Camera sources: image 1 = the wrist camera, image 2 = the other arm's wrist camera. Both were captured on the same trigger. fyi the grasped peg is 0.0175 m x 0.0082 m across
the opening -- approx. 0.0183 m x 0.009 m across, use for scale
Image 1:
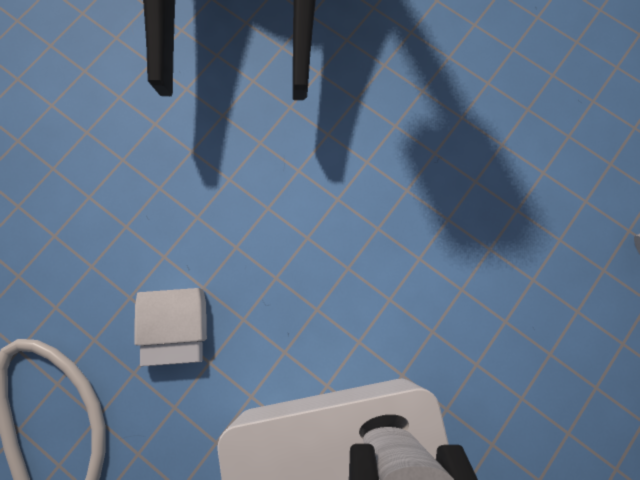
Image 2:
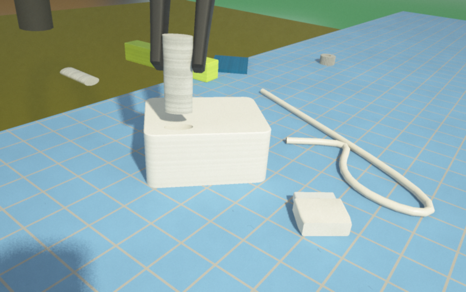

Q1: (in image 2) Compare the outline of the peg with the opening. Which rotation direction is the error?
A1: Clockwise
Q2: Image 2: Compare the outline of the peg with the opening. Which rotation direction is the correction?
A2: Counterclockwise
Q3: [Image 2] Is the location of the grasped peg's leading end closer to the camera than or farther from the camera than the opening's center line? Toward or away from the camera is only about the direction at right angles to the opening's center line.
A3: farther
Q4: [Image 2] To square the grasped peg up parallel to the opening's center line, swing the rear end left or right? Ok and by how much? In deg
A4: 0°
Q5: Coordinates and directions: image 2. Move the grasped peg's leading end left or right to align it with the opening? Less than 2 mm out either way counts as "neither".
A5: neither
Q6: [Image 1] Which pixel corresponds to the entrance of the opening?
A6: (384, 428)
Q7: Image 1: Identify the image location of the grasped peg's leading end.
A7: (388, 439)
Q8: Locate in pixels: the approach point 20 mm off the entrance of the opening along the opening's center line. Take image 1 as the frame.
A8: (393, 441)
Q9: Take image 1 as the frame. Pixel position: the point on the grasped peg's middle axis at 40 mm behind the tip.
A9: (413, 476)
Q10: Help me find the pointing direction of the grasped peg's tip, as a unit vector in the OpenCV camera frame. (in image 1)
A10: [-0.01, 0.20, 0.98]
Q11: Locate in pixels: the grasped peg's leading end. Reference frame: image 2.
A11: (178, 111)
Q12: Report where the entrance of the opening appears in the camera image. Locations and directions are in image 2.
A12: (178, 126)
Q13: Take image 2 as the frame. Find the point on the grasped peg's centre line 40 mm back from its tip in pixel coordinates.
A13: (177, 47)
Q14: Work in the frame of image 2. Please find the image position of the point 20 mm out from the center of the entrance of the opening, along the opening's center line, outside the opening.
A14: (178, 97)
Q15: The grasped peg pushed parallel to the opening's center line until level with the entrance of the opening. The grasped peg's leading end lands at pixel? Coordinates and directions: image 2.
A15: (178, 125)
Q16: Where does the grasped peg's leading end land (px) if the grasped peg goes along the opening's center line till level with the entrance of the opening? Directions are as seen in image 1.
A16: (384, 433)
